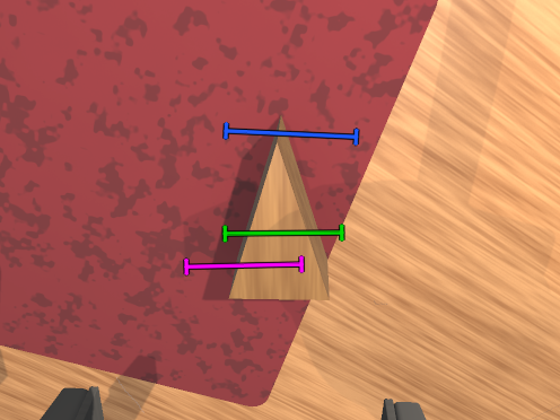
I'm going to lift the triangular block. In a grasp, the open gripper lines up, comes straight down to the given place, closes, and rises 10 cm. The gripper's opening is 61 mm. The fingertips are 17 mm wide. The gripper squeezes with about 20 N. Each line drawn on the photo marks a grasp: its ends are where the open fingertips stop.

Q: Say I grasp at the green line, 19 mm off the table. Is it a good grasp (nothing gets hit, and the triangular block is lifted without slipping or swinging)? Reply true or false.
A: true
